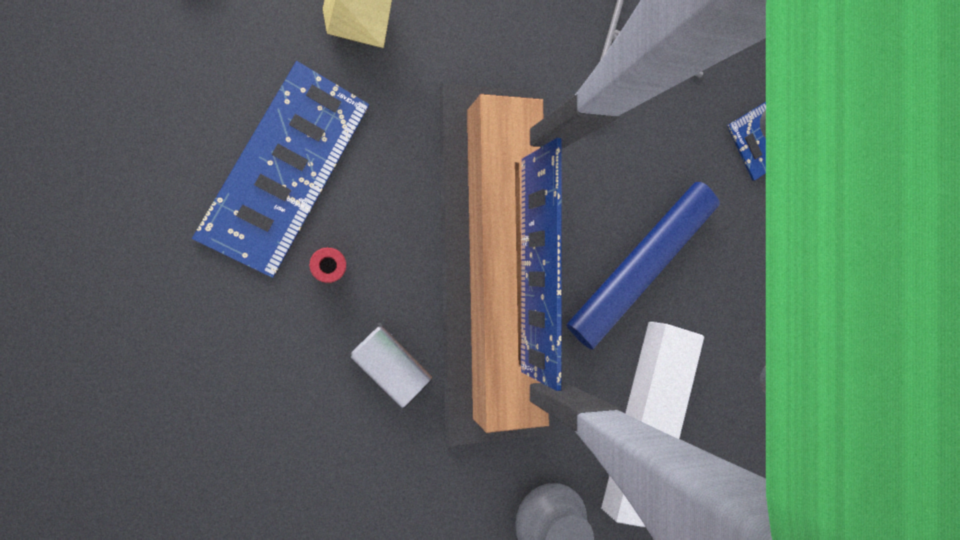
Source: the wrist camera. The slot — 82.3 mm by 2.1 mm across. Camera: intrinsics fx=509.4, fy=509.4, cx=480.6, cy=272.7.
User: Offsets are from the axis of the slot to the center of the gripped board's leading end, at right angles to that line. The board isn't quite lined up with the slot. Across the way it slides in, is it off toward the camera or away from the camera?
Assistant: toward
